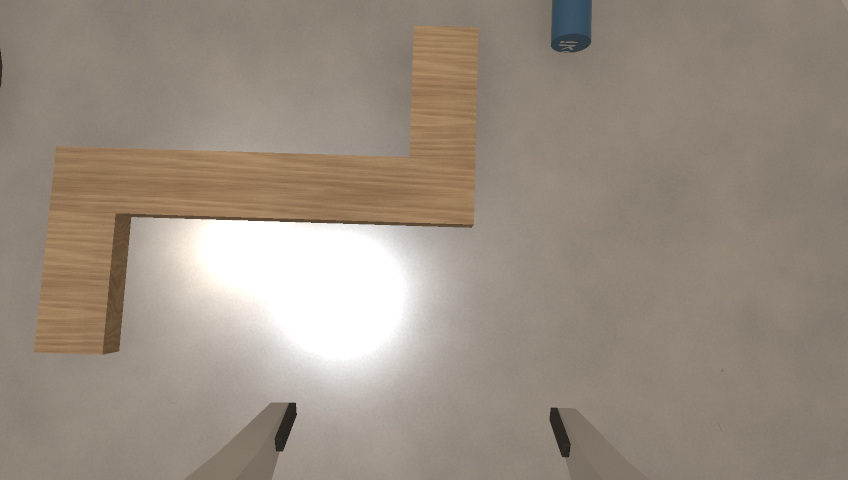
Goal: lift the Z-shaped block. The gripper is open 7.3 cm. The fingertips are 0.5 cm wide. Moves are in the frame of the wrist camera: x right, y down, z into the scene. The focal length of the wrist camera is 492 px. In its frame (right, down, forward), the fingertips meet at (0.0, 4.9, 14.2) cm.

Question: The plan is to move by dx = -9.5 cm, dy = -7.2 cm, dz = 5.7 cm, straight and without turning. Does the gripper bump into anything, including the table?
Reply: Yes.

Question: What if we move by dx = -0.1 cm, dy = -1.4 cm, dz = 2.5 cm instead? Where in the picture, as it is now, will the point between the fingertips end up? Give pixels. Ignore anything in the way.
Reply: (420, 342)

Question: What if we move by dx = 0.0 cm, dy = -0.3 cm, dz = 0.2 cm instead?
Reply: (423, 397)
